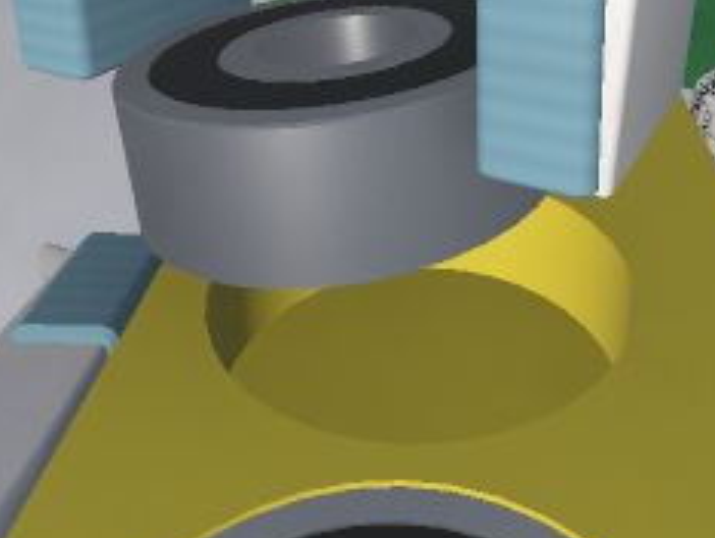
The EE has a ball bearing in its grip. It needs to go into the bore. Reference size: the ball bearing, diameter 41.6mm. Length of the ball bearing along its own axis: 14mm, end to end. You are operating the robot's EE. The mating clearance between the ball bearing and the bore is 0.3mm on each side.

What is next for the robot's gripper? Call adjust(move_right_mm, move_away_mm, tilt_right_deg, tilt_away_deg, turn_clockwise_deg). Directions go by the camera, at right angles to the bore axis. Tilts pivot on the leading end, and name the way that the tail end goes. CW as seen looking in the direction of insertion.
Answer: adjust(6.8, -4.6, 6, -4, 0)
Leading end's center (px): (354, 169)
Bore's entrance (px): (422, 277)
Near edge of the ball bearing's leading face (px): (344, 285)
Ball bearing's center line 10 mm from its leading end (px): (341, 76)
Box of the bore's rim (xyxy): [206, 172, 634, 443]
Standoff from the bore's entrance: 9.9 mm
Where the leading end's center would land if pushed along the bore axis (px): (356, 253)
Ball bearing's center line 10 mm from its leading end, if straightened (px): (351, 78)
